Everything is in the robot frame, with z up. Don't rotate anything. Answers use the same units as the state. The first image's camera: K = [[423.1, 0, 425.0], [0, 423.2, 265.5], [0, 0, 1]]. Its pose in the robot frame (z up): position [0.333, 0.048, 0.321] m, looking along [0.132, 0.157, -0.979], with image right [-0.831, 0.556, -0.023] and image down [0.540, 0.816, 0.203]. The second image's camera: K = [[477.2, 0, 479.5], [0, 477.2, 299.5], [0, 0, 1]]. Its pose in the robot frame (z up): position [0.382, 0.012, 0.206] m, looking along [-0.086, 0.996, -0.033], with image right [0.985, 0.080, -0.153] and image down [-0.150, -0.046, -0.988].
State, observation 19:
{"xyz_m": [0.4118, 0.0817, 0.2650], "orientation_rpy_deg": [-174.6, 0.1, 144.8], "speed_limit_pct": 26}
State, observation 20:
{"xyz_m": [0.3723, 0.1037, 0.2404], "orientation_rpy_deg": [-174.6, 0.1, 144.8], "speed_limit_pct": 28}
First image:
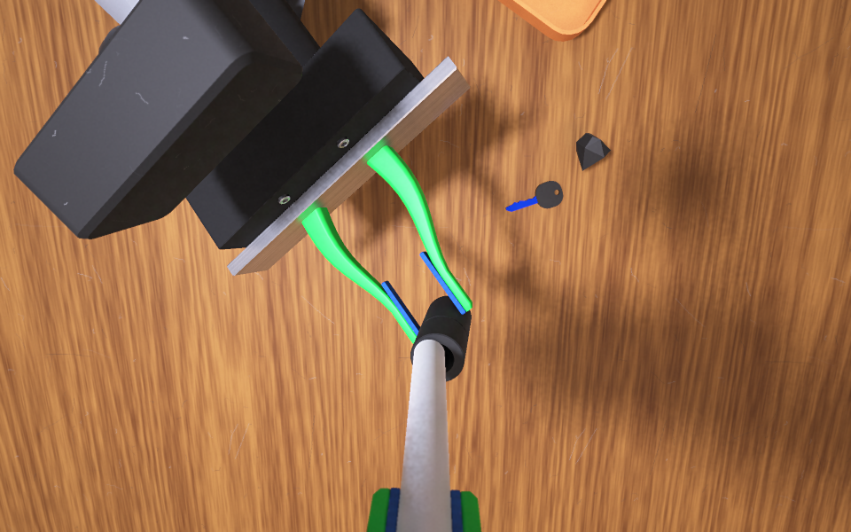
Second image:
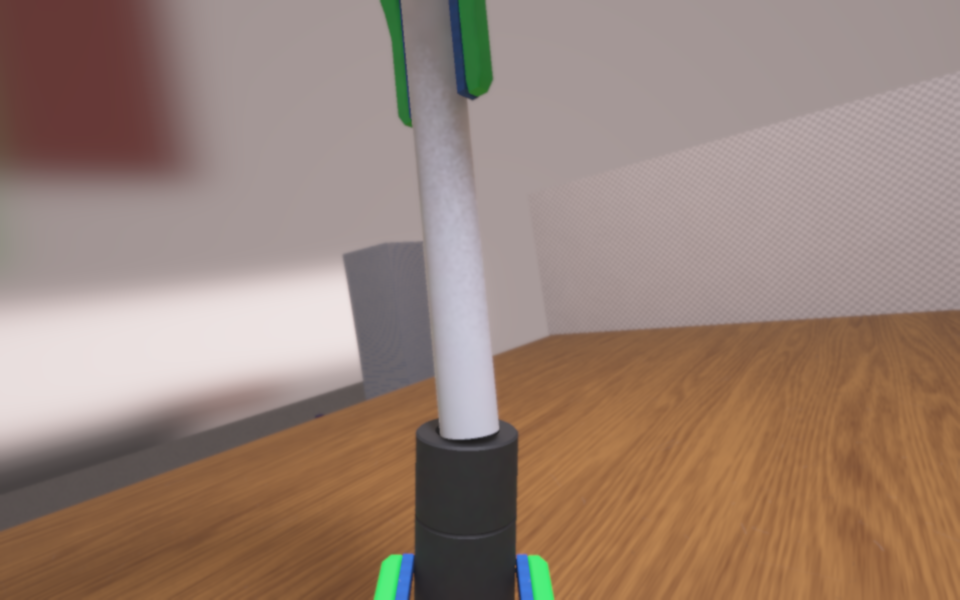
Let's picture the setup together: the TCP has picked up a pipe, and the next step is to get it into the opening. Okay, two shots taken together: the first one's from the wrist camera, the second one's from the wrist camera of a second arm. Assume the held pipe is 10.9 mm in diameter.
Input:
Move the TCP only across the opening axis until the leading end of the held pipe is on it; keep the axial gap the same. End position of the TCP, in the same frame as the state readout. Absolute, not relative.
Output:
[0.3715, 0.1072, 0.2406]
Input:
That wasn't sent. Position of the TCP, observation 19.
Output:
[0.4118, 0.0817, 0.2650]
